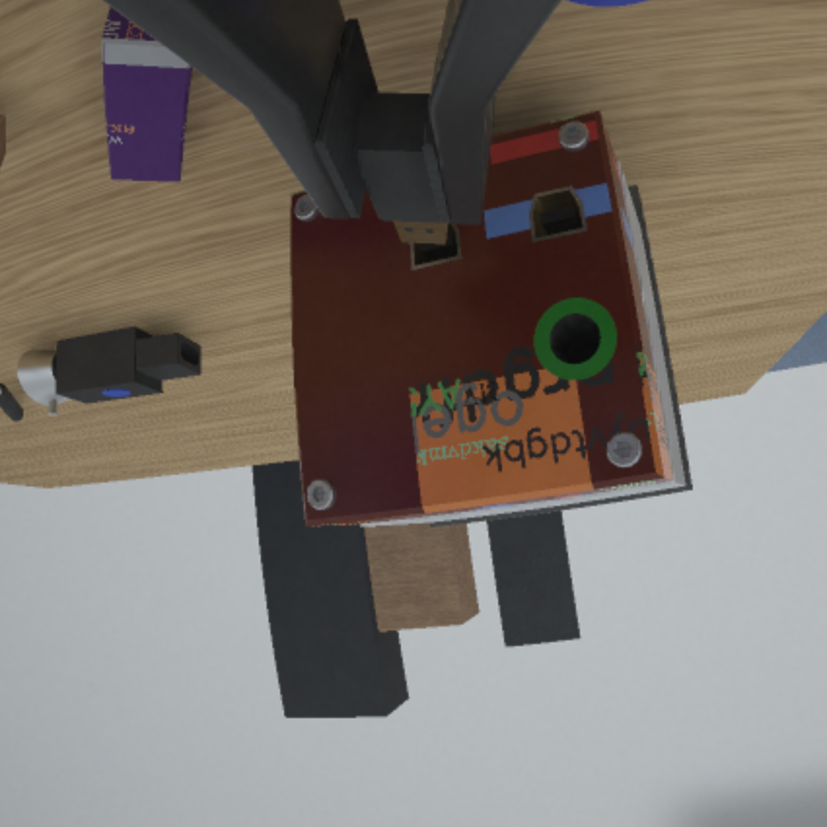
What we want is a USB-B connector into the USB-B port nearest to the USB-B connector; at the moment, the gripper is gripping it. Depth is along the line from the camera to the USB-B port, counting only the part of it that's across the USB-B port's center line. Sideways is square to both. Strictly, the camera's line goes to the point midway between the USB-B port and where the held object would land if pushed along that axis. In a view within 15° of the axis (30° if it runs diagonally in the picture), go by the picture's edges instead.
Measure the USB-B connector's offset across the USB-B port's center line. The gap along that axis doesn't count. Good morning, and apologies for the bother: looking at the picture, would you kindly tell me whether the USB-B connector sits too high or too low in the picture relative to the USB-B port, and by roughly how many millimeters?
Too high, by 1.1 mm
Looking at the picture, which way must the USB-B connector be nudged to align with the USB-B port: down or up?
Down
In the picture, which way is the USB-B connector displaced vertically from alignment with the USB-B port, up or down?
Up
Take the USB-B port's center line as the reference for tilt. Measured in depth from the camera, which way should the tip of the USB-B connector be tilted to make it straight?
Toward the camera
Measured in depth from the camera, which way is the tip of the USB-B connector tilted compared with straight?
Away from the camera
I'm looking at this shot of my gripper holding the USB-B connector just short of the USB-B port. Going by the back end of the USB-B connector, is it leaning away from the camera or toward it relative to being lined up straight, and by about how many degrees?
Toward the camera, 9°
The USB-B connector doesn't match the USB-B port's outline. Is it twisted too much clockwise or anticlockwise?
clockwise
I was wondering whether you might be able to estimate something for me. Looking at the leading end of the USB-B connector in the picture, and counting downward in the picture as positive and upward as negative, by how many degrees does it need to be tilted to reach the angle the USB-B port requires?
-13°
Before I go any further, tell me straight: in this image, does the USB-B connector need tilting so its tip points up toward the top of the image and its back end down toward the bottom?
Yes
